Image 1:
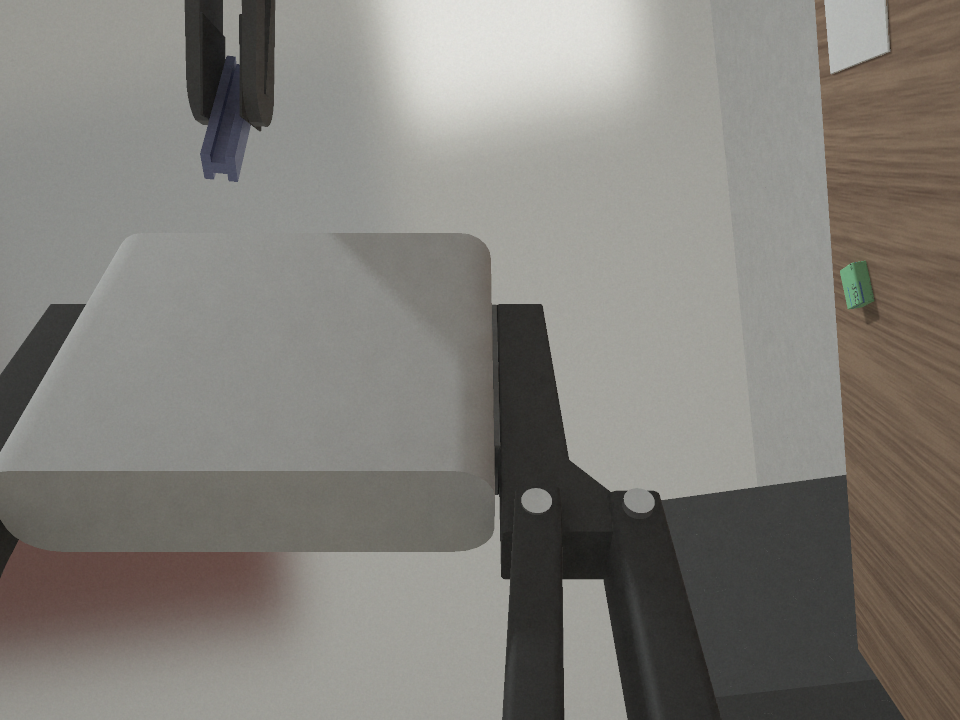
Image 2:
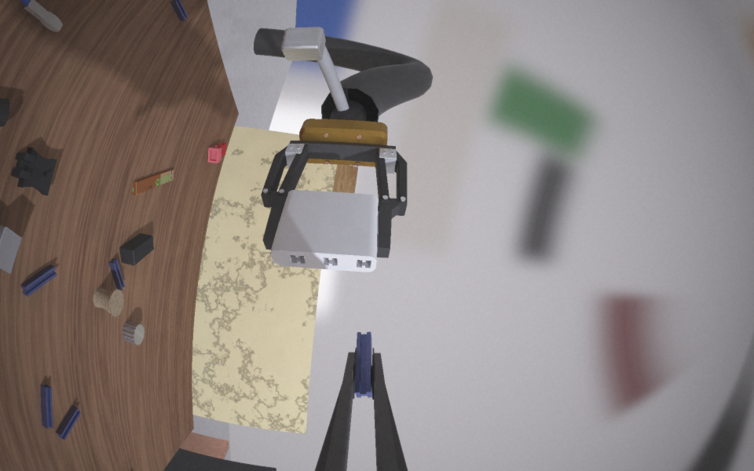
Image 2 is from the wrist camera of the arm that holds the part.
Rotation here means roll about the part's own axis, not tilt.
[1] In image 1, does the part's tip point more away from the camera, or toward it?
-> toward
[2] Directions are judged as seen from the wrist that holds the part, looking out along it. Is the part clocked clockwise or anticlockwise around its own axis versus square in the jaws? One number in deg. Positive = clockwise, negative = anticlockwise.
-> -7
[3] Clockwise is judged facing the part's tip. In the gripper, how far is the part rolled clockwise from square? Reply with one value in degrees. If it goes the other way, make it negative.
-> 7
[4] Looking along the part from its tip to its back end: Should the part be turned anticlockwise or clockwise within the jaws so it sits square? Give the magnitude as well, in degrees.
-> anticlockwise, 7°
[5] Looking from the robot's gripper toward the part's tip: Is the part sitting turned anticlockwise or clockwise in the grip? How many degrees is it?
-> anticlockwise, 7°
